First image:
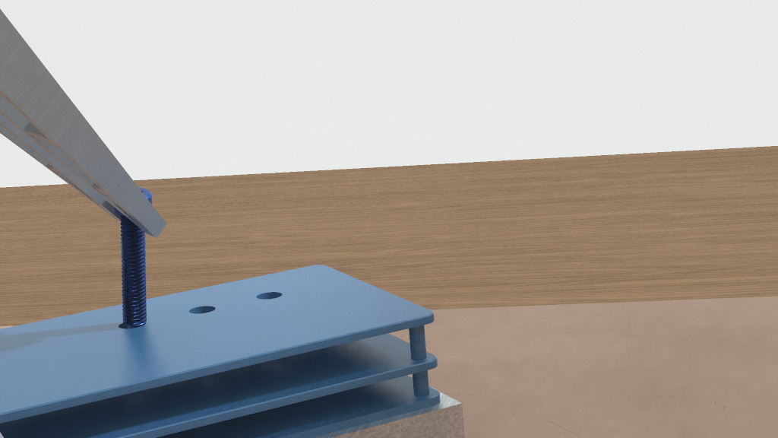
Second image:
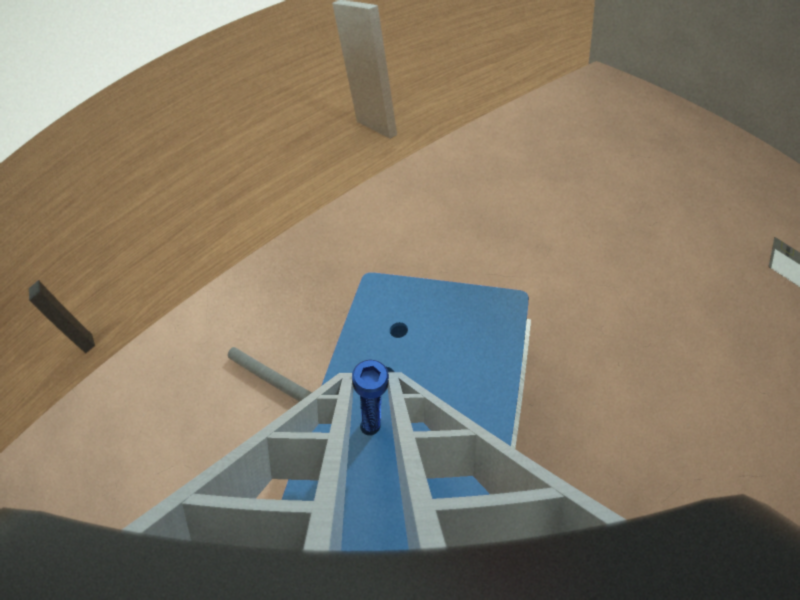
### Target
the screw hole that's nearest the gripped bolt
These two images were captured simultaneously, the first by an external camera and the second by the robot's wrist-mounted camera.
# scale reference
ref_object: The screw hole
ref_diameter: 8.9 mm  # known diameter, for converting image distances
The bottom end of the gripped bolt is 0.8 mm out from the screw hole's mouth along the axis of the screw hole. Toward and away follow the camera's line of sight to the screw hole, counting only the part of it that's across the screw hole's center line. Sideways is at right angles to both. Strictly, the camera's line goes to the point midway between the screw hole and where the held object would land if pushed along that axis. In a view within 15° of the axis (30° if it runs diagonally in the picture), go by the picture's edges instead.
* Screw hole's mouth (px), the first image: (132, 324)
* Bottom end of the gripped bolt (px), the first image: (134, 322)
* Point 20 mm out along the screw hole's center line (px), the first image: (124, 265)
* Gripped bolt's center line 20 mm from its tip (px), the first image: (133, 265)
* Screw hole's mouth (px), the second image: (370, 425)
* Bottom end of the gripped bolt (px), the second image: (371, 423)
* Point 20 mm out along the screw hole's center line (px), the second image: (360, 407)
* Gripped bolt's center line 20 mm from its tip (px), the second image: (370, 404)
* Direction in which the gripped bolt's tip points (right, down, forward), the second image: [-0.07, 0.60, 0.80]
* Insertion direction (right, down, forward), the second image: [0.11, 0.59, 0.80]
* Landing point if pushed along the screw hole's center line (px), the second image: (371, 424)
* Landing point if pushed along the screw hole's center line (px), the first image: (134, 324)

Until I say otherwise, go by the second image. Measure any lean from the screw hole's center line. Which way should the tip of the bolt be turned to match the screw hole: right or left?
Right

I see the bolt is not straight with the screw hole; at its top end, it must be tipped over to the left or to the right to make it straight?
It must be tipped to the left.
